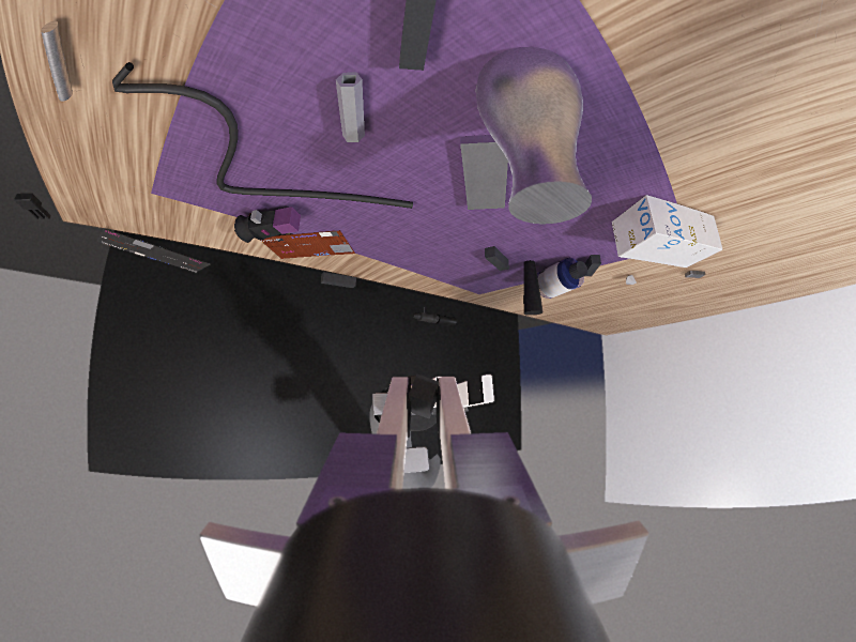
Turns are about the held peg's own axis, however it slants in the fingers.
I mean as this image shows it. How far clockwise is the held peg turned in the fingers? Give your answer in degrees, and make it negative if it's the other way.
20.3
